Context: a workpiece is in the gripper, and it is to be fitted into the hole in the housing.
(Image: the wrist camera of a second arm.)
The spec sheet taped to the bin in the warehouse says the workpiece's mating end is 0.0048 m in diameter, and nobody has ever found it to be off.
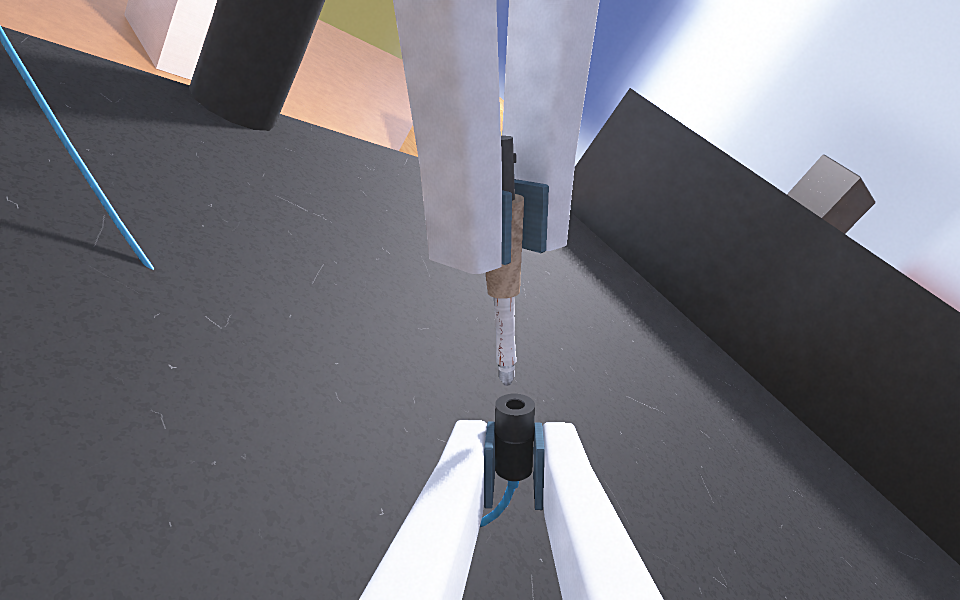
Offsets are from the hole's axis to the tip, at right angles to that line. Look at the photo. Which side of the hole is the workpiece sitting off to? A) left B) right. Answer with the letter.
A
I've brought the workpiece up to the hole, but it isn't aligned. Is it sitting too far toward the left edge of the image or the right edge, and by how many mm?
The left edge, 3 mm
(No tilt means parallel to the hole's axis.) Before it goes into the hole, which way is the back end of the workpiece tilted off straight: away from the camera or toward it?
The back end is tilted 2.6° toward the camera.
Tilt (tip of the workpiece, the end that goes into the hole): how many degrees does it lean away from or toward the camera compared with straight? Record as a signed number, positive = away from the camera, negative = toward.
2.6°
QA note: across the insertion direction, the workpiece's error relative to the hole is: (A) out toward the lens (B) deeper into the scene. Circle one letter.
B
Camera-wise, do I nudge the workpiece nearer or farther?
nearer
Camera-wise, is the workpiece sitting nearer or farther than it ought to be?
farther
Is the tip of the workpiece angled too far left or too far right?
Too far right
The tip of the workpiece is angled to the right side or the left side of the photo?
It is angled to the right side.
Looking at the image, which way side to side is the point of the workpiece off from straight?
Right
